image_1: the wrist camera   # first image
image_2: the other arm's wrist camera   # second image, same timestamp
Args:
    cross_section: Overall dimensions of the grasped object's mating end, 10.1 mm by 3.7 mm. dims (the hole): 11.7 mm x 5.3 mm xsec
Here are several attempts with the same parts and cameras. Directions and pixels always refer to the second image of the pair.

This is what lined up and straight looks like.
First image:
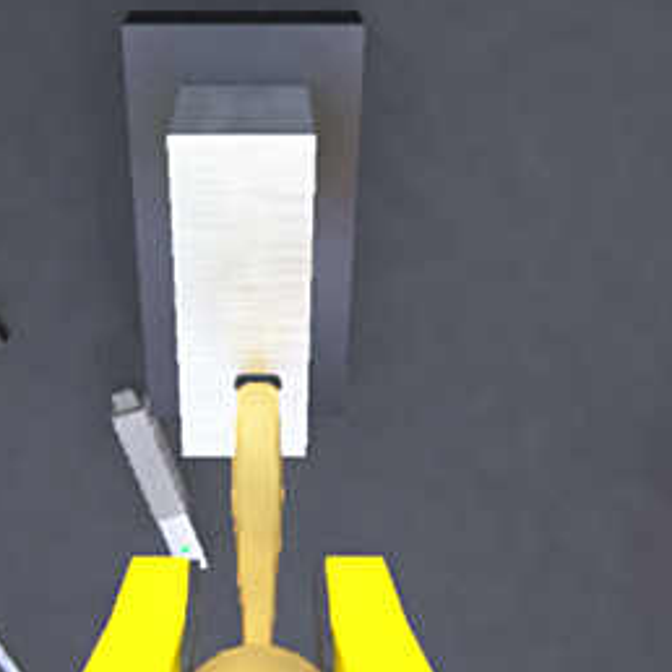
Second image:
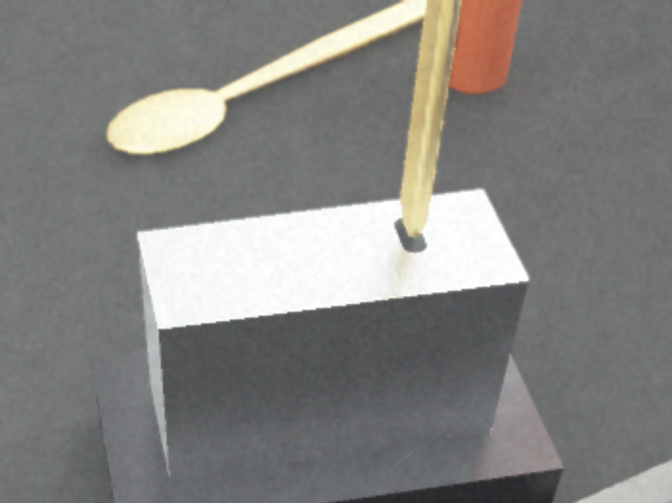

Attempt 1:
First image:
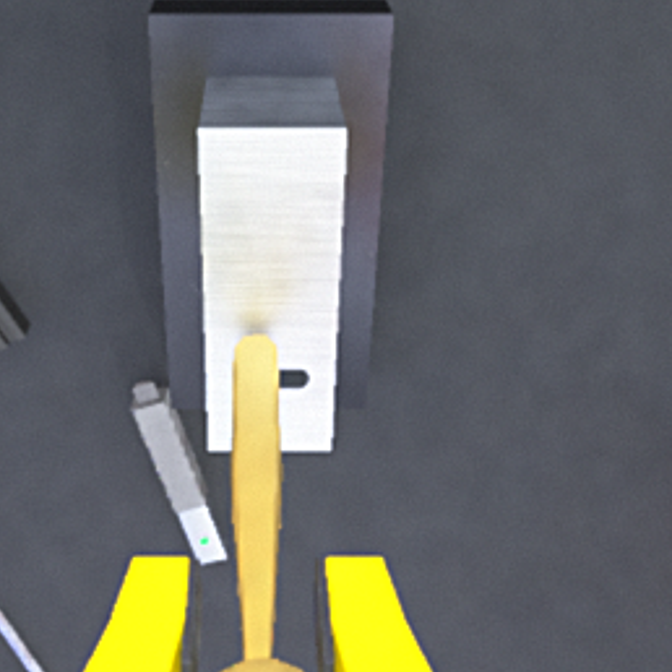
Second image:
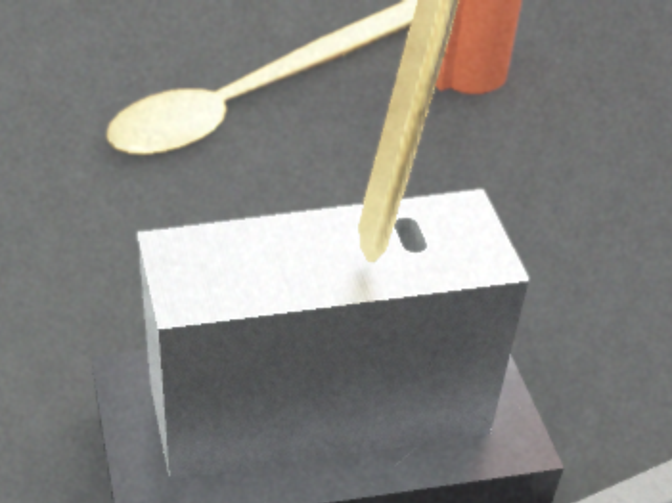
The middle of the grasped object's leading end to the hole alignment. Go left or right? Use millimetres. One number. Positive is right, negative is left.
8.0
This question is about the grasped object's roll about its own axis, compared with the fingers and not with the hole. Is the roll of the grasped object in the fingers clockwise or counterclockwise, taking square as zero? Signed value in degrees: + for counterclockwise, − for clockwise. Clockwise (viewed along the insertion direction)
6
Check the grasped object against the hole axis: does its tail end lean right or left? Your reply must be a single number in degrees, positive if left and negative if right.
-8
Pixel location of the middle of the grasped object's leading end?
x=368, y=253
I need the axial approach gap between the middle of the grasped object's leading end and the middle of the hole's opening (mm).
2.4 mm

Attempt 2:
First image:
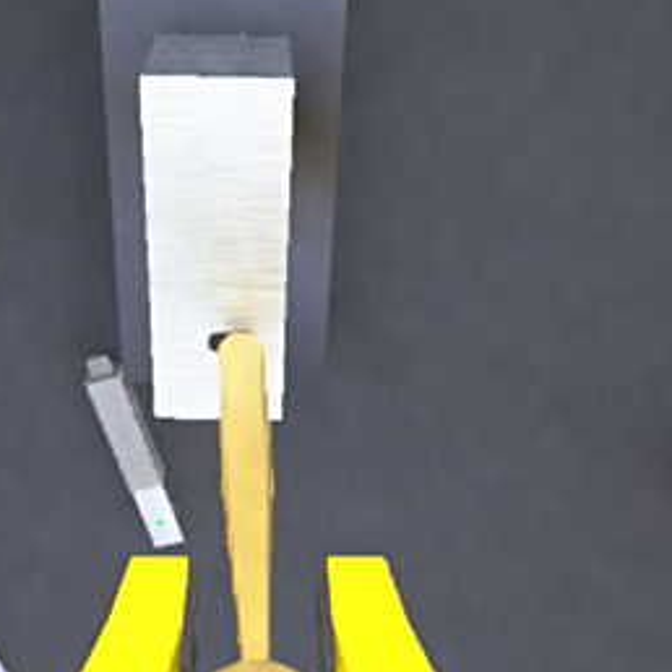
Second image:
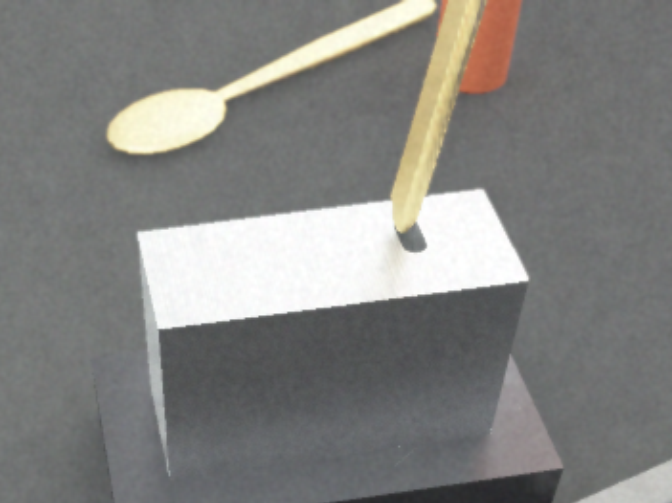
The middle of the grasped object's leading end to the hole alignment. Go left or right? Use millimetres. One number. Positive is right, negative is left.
2.5
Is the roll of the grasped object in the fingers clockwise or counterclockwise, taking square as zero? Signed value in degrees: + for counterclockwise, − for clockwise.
0
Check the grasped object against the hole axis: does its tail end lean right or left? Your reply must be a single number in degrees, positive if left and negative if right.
-8
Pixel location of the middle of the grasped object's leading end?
x=399, y=223
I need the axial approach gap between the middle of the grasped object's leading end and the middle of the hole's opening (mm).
1.5 mm
